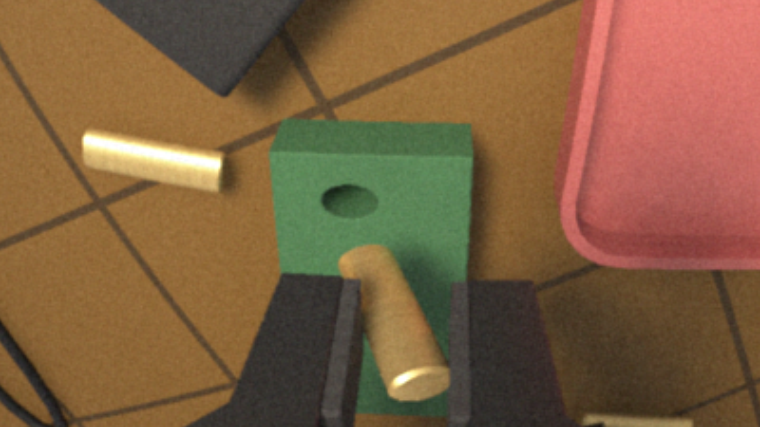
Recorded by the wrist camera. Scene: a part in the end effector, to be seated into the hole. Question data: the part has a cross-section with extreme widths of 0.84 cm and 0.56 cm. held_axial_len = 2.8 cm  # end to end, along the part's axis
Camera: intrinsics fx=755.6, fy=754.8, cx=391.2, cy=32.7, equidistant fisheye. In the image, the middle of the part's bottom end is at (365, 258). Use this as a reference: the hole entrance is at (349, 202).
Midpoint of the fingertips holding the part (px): (406, 314)
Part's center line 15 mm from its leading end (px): (393, 321)
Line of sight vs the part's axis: 38°
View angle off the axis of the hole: 33°
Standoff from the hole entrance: 15.4 mm
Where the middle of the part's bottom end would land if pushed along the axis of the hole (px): (374, 203)
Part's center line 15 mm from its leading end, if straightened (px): (354, 324)
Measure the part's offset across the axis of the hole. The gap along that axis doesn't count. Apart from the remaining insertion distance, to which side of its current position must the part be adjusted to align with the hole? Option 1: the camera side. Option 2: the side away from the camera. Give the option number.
2
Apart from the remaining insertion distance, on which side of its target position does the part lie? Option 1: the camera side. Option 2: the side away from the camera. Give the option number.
1
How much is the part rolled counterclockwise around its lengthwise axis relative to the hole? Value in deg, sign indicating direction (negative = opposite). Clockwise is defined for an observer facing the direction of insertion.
0
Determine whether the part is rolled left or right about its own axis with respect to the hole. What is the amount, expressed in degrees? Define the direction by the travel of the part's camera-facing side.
0°
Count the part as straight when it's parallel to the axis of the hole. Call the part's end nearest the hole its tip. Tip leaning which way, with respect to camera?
Away from the camera.
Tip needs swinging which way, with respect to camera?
Toward the camera.
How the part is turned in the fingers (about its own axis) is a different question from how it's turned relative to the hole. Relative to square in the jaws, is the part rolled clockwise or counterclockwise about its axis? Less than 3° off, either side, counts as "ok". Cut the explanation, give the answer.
ok
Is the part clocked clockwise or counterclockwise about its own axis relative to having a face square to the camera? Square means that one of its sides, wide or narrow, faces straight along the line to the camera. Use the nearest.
Clockwise
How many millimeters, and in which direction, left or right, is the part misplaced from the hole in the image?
4.0 mm, right
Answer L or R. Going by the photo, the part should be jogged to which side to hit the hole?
L
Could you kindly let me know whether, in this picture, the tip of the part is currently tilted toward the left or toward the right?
The tip is tilted toward the left.
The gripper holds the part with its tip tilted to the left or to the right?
The tip is tilted to the left.
